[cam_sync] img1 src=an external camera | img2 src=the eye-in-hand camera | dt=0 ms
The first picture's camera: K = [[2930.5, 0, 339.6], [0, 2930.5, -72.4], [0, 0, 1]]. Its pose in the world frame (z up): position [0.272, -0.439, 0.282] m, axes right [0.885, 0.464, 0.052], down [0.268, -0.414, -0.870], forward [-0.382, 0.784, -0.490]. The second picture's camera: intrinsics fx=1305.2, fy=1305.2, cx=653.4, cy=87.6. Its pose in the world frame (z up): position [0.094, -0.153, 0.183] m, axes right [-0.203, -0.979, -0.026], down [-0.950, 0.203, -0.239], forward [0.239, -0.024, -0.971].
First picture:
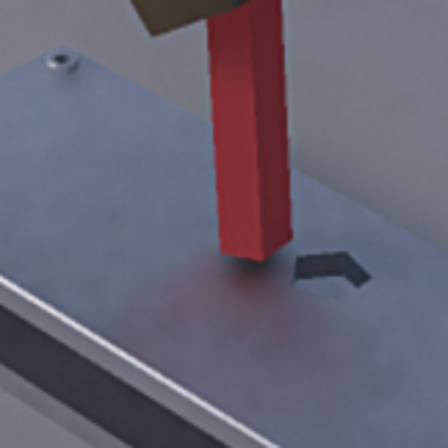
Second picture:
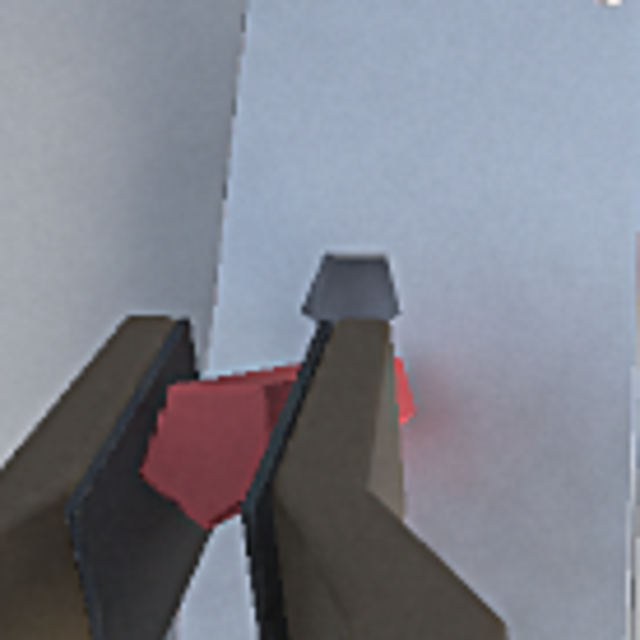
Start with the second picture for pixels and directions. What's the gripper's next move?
Swing the held peg's tail end 4° up in the image, pivoting on its tip. Shift the held peg 3.4 mm left and 12.2 mm up in the image. Then push it straight in.
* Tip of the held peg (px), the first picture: x=253, y=241
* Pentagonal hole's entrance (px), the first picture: x=329, y=274
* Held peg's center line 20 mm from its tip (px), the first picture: x=248, y=130
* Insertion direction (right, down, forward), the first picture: [-0.05, 0.87, 0.49]
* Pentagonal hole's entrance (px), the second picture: x=352, y=296
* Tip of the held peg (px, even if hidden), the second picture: x=370, y=396
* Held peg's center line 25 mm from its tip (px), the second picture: x=320, y=413
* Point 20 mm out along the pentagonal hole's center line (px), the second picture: x=306, y=280
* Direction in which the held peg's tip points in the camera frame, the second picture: [-0.01, 0.16, 0.99]
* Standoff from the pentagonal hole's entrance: 1.7 mm
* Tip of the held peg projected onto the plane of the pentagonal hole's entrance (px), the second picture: x=374, y=396
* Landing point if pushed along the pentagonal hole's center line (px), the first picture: x=253, y=251
